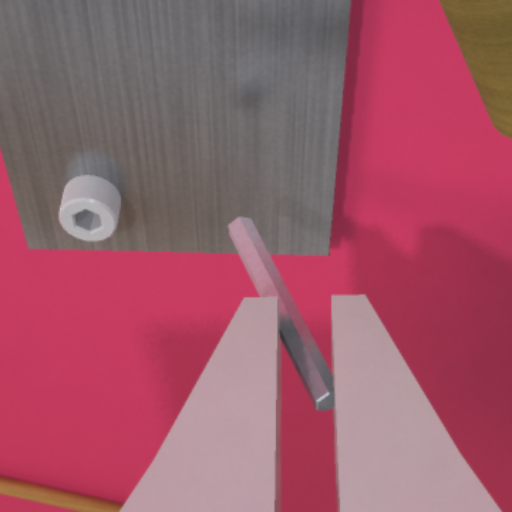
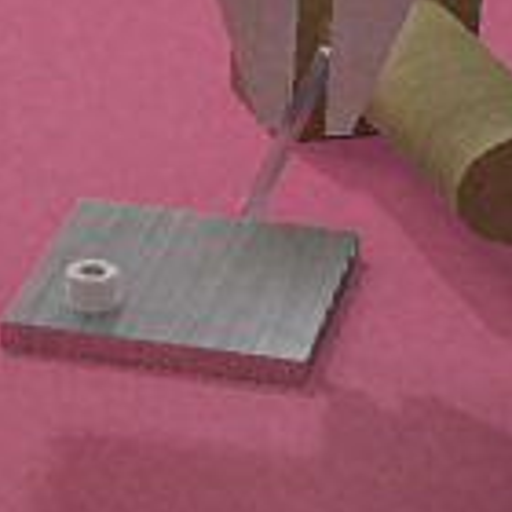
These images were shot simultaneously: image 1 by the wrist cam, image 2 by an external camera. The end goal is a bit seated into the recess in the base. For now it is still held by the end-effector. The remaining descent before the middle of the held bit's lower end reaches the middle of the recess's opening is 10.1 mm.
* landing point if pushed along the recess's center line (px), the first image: (241, 182)
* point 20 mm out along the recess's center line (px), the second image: (95, 167)
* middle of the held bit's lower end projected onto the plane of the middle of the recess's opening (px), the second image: (244, 267)
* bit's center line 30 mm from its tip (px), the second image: (315, 78)
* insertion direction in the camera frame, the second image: [-0.02, 0.91, 0.42]
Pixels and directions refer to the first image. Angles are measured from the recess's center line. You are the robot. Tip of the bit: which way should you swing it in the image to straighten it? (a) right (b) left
a
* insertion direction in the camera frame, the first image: [-0.01, -0.80, 0.60]
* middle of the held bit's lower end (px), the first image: (239, 225)
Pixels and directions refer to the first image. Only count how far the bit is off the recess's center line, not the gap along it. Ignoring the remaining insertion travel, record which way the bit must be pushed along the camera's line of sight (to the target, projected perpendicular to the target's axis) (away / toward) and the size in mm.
Away, 14 mm
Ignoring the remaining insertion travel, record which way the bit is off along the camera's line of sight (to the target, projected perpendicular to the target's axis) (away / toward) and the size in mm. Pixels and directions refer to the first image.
Toward, 14 mm
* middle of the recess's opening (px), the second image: (92, 270)
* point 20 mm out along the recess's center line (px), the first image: (70, 310)
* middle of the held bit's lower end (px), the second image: (247, 216)
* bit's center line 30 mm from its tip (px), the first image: (313, 370)
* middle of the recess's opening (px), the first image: (87, 221)
